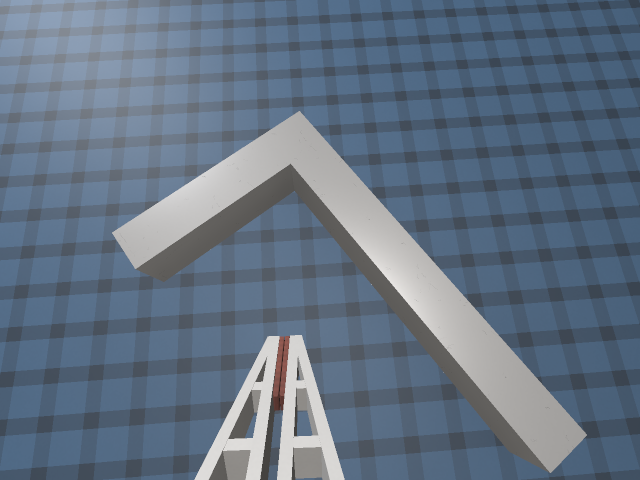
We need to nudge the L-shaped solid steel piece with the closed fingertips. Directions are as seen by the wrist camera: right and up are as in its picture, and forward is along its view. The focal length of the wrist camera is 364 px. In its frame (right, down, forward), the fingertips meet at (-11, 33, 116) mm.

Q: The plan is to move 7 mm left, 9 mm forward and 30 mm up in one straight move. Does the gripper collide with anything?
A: No
